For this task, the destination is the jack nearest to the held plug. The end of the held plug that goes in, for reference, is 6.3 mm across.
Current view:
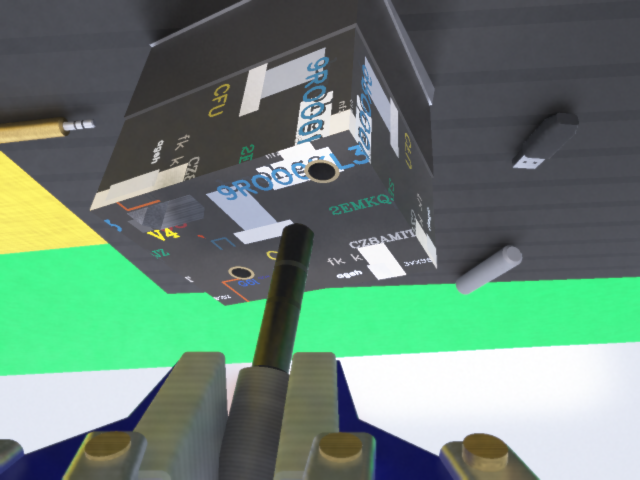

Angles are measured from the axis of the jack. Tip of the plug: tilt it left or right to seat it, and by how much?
Left by 4°

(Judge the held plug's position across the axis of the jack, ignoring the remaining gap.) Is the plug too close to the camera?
Yes.

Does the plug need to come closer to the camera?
No.

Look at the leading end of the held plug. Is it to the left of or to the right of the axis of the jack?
Left

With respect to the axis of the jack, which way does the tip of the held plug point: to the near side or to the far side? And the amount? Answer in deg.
0°

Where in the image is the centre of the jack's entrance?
(321, 171)

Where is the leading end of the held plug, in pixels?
(299, 229)

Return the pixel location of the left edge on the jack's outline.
(308, 170)

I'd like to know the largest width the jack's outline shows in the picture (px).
27

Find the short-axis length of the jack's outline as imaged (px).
18

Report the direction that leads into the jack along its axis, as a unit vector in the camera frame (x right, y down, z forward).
[0.08, -0.84, 0.54]

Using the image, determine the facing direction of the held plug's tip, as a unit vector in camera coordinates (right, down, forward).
[0.15, -0.82, 0.55]

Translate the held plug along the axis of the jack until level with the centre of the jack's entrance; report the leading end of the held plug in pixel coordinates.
(309, 139)

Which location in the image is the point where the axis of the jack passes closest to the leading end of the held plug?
(313, 258)
